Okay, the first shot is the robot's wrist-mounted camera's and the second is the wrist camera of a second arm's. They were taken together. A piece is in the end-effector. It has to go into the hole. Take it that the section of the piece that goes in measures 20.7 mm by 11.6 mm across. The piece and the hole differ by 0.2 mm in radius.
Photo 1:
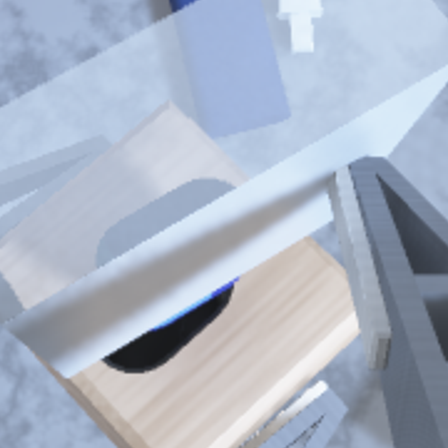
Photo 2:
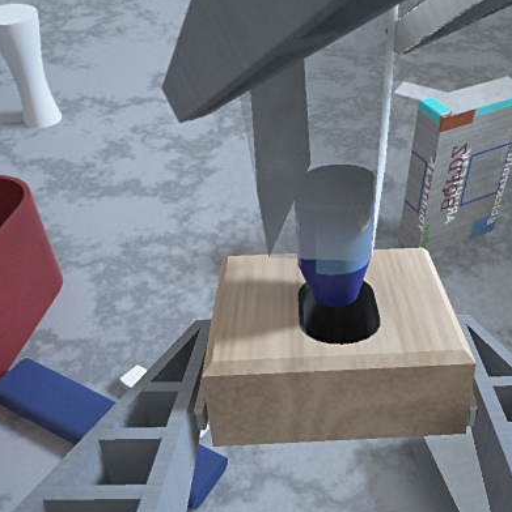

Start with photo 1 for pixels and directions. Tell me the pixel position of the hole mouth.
(159, 301)

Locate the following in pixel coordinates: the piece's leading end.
(171, 286)

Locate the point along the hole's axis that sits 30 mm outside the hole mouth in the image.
(165, 227)

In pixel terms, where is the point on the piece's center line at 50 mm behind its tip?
(189, 128)

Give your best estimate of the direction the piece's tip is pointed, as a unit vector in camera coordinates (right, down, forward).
[0.02, 0.39, 0.92]

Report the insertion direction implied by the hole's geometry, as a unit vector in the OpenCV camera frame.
[0.02, 0.38, 0.93]

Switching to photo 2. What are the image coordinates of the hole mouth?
(337, 306)

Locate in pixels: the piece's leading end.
(337, 286)

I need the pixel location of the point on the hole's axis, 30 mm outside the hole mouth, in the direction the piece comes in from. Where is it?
(336, 134)

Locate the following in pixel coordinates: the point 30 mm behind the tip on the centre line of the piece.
(334, 110)

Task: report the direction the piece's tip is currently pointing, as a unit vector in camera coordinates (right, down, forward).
[0.03, 0.84, 0.54]

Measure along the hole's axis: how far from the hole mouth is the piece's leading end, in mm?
2.8 mm

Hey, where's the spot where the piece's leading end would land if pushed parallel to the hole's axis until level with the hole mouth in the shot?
(337, 300)

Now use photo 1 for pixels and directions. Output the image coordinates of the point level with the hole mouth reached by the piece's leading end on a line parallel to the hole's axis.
(170, 292)

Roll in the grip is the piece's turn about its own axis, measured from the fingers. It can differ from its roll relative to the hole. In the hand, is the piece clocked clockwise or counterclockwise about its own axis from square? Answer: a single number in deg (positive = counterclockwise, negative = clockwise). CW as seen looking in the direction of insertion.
32

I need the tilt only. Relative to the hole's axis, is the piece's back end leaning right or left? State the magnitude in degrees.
0°

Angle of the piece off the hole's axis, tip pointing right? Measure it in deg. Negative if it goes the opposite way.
0

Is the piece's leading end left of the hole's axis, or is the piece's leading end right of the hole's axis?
Right

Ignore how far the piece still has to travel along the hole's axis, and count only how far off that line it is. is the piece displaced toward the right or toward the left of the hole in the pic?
toward the right

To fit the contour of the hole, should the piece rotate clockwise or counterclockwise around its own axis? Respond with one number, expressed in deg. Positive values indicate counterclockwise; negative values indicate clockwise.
11

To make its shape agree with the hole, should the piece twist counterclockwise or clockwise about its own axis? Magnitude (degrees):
Counterclockwise, 11°

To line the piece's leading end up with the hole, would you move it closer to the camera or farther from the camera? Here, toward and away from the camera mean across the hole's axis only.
Closer
